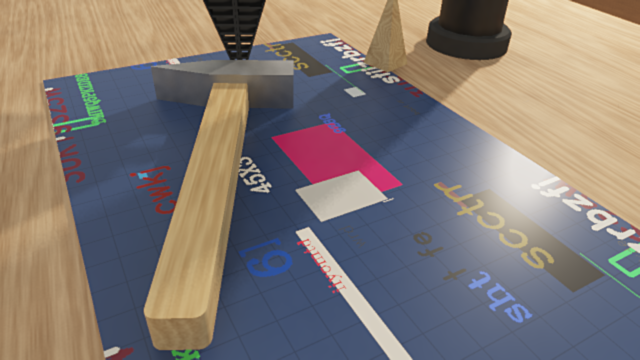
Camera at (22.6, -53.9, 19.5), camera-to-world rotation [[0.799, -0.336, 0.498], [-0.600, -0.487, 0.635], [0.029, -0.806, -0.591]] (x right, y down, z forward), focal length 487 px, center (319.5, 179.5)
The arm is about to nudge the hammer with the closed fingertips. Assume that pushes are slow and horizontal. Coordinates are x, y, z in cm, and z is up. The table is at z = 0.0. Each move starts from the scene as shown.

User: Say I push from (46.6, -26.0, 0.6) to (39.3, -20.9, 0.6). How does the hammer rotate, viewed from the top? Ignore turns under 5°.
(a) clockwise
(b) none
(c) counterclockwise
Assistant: b

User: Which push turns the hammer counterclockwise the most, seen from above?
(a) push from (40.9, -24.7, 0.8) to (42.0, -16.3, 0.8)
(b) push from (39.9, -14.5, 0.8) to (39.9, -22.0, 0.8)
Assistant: (a)

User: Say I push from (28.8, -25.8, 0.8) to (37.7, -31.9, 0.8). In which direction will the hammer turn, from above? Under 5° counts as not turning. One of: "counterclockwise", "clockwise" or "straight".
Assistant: counterclockwise
